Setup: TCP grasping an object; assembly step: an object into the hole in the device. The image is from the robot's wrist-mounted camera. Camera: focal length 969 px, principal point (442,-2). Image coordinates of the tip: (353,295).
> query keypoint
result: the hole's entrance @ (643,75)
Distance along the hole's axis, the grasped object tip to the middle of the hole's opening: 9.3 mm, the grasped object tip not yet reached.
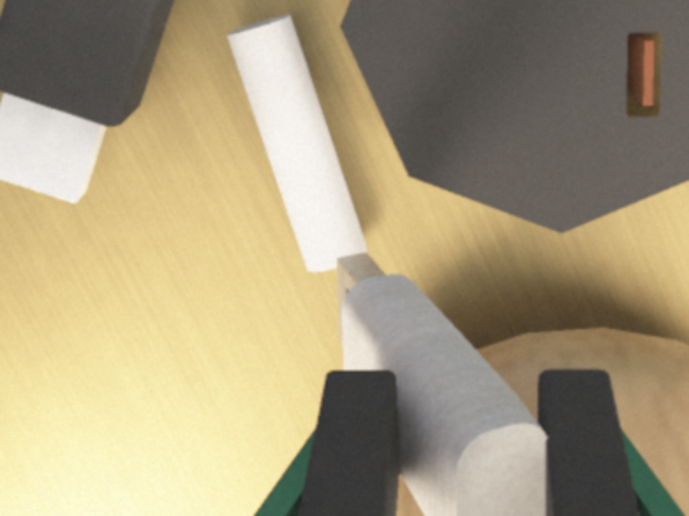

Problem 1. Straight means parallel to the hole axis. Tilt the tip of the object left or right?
Right
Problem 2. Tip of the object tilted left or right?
Left
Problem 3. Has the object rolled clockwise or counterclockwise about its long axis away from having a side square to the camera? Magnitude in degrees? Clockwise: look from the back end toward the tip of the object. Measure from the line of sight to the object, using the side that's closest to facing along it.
Clockwise, 31°
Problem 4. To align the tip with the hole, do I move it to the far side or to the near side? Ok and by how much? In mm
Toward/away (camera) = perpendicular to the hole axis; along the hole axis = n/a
Near side, 17.6 mm
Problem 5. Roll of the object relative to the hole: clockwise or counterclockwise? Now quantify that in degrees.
0°
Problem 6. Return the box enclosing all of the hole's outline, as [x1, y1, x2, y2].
[626, 32, 661, 117]
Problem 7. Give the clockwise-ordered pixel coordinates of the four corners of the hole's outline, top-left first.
(627,32), (661,32), (659,116), (626,117)
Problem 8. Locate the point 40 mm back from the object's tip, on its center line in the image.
(468,452)
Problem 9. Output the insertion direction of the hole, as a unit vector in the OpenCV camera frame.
[-0.03, -0.16, 0.99]
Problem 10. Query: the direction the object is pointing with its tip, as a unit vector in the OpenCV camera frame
[-0.37, -0.10, 0.92]
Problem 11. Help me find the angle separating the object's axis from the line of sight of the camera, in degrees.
28°
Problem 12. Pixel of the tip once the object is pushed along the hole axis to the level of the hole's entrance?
(357,266)
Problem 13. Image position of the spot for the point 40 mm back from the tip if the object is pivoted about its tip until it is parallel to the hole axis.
(327,487)
